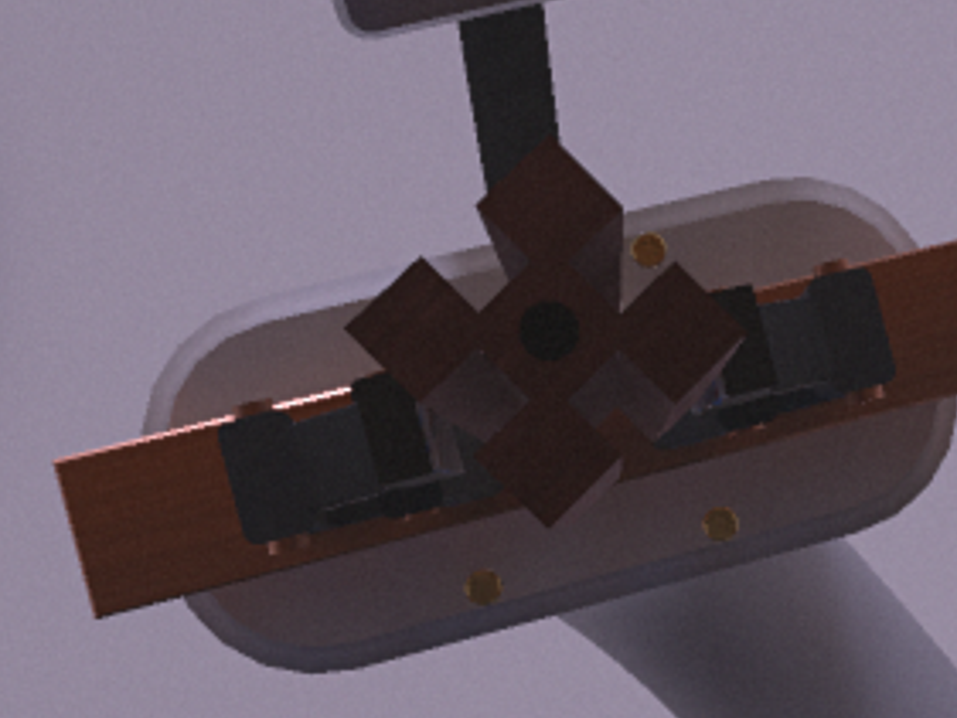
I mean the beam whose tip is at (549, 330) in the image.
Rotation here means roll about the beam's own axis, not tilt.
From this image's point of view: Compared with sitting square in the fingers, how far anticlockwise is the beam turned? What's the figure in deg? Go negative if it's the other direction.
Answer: 30

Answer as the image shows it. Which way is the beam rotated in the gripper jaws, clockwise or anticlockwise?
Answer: anticlockwise

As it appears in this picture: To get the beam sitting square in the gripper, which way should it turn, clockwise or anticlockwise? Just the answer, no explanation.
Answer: clockwise
